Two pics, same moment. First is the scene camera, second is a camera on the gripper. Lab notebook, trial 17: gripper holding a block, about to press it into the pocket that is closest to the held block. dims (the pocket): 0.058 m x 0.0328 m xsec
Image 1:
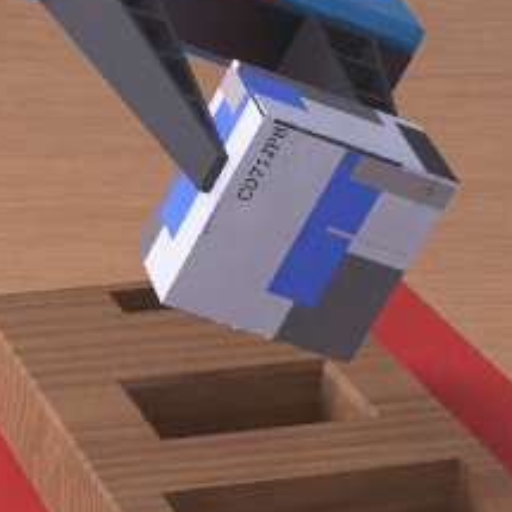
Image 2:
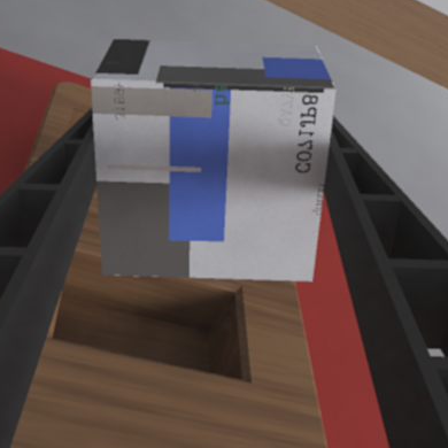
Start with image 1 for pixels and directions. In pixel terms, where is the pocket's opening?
[246, 397]
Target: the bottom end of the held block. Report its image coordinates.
[241, 303]
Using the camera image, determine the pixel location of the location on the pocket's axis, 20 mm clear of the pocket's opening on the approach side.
[252, 330]
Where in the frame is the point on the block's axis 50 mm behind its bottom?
[334, 141]
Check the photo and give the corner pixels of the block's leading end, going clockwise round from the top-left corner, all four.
[134, 243], [316, 303], [348, 364], [160, 304]
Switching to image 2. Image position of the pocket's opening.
[156, 308]
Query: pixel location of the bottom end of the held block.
[208, 243]
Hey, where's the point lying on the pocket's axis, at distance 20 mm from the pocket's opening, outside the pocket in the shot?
[180, 266]
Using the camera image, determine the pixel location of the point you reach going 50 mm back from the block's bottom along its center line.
[213, 84]
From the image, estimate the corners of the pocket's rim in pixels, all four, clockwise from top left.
[72, 245], [237, 288], [245, 376], [53, 333]
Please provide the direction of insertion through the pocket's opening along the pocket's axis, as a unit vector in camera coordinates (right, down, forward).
[-0.40, 0.77, 0.49]
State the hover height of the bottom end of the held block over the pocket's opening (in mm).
29.3 mm
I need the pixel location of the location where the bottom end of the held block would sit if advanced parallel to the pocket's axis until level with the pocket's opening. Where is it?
[171, 305]
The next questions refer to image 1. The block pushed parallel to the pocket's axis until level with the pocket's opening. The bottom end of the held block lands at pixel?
[232, 403]
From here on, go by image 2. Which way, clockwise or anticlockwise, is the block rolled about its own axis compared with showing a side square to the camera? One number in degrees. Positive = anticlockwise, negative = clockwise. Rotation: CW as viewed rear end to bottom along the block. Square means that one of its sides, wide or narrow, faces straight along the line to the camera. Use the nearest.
0
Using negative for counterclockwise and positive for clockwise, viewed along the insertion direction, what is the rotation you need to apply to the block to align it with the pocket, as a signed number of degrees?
-5°
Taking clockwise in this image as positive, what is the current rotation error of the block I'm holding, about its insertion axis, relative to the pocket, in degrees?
+5°
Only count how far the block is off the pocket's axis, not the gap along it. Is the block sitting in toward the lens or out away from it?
out
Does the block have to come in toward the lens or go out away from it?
in
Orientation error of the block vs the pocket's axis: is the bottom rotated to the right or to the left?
right
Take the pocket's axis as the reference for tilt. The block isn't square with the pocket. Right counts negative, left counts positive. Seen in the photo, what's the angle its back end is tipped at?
23°
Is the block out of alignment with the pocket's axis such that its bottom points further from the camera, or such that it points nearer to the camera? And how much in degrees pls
0 degrees
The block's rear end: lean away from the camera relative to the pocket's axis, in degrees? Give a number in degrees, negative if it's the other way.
0
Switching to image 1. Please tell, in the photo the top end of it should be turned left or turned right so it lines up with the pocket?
left
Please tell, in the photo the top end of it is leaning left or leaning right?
right
